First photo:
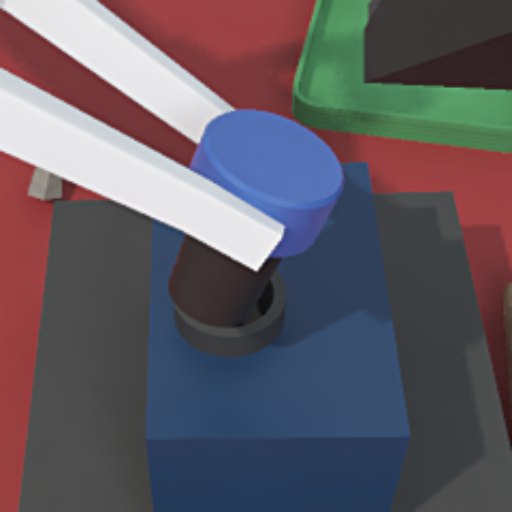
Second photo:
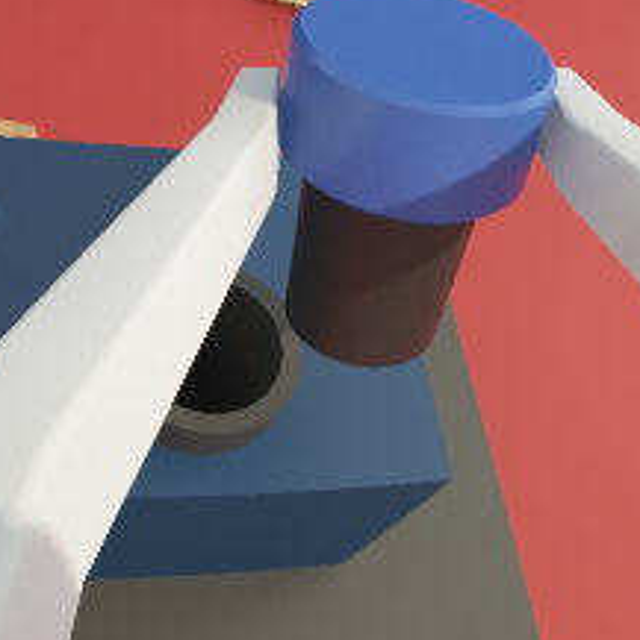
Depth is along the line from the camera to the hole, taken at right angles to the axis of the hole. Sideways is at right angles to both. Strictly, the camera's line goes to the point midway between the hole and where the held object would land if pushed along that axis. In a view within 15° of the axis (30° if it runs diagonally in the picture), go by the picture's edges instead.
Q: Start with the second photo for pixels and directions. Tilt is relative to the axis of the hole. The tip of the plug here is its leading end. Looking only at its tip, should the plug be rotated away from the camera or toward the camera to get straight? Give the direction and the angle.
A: Away from the camera, 13°
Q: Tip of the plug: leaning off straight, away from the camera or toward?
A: Toward
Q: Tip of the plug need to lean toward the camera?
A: No
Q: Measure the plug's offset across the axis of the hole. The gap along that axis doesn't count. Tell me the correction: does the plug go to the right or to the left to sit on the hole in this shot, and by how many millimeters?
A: To the left, 18 millimeters
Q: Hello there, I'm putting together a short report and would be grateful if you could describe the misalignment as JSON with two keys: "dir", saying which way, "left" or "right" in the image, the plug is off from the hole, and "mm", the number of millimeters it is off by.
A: {"dir": "right", "mm": 18}
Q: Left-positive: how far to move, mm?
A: 18 mm
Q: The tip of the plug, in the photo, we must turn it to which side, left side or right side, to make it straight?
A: left
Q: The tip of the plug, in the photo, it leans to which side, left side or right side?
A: right
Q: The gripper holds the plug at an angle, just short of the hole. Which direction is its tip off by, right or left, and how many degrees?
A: Right, 16 degrees
